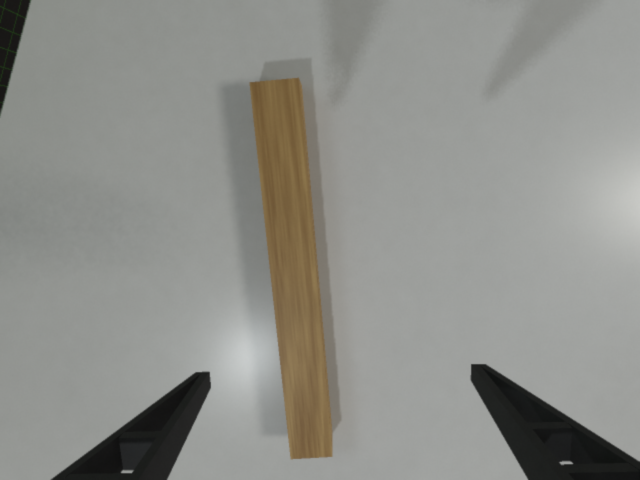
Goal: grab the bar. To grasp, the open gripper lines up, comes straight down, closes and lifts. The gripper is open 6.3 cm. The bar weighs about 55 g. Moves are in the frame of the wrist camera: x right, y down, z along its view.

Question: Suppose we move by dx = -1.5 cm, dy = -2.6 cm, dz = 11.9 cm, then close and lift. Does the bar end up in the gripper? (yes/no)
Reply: yes

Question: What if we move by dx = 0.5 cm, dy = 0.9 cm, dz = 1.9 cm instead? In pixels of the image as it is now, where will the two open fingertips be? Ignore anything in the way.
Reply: (244, 389) and (463, 383)

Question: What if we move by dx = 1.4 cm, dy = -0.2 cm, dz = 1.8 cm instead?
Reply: (276, 350) and (498, 343)
